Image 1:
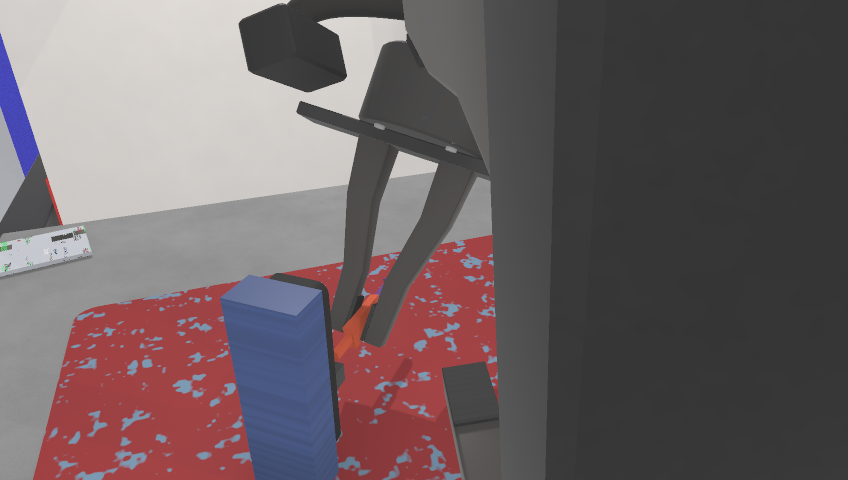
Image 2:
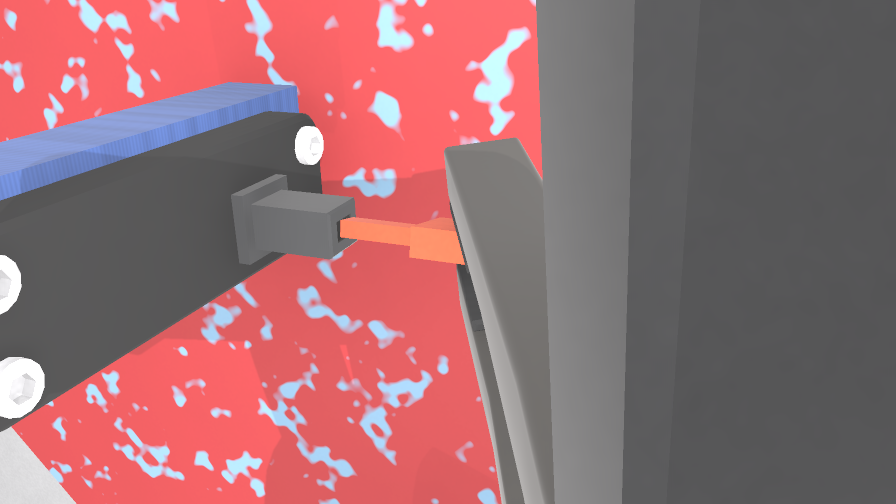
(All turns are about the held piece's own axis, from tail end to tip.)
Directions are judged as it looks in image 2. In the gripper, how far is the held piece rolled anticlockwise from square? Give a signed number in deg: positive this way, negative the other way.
-22
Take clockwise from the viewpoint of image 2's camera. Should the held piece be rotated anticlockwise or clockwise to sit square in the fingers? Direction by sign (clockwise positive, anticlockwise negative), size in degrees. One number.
-22
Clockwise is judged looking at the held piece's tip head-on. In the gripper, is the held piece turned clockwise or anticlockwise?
Anticlockwise
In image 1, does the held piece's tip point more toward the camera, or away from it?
Toward
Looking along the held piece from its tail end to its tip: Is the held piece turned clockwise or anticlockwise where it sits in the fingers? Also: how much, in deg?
Clockwise, 22°
